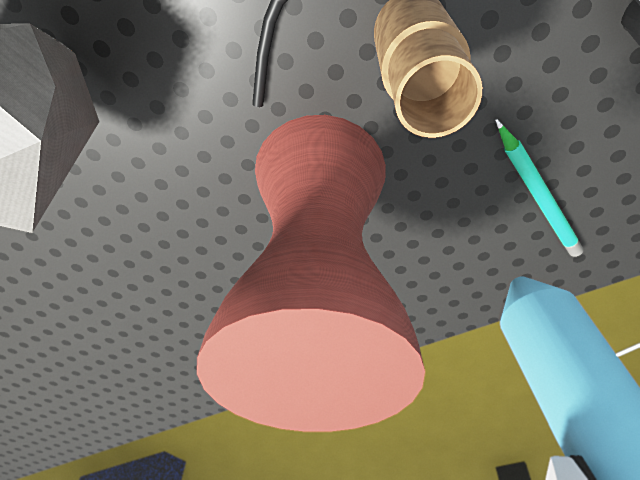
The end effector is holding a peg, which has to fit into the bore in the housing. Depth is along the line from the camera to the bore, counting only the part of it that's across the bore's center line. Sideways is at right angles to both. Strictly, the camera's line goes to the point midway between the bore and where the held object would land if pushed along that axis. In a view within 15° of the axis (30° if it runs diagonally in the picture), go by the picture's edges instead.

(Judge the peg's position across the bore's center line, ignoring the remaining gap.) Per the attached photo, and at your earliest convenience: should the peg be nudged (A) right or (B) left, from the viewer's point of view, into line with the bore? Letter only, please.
B

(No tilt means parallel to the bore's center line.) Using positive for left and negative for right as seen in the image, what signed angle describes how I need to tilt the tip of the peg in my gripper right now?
-6°

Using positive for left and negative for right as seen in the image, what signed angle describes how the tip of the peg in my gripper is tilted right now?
6°

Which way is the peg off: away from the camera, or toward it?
away

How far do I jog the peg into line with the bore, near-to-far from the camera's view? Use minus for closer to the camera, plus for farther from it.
-36 mm

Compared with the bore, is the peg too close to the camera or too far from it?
Too far
